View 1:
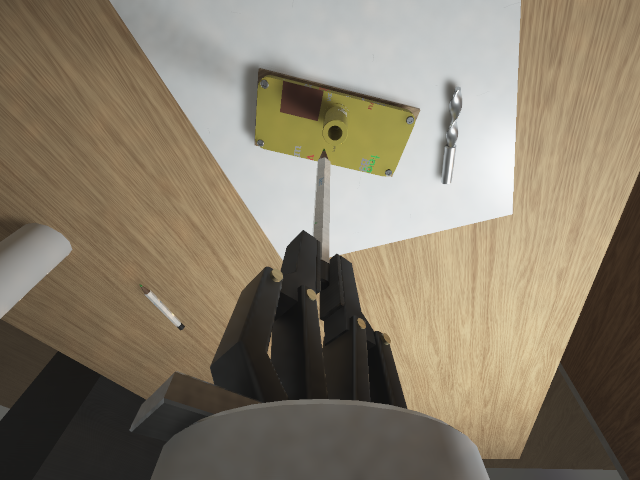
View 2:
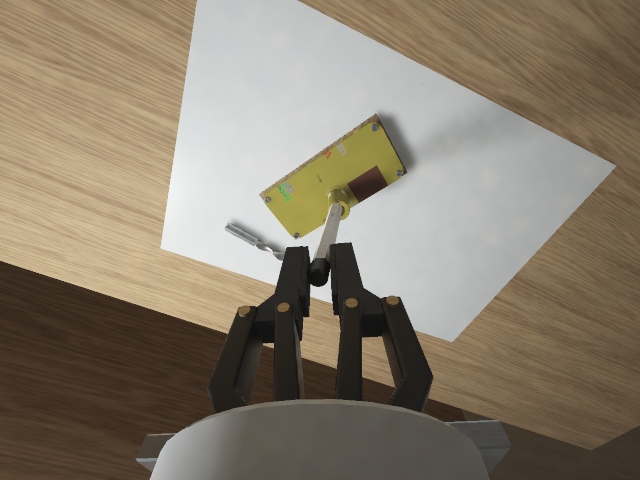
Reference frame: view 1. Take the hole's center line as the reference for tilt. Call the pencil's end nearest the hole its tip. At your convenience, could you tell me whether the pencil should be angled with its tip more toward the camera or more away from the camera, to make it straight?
Away
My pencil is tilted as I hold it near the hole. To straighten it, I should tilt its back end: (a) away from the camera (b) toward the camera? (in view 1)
b
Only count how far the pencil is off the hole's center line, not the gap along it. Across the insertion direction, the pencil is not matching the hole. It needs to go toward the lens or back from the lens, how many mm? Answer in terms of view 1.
Toward the lens, 10.4 mm.
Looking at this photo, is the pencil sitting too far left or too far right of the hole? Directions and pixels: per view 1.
It's sitting too far left.
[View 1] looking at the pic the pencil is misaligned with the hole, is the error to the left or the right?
to the left
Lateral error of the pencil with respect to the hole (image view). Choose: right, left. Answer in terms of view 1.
Left
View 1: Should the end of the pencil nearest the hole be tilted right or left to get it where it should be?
right
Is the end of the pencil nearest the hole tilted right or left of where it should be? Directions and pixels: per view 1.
left
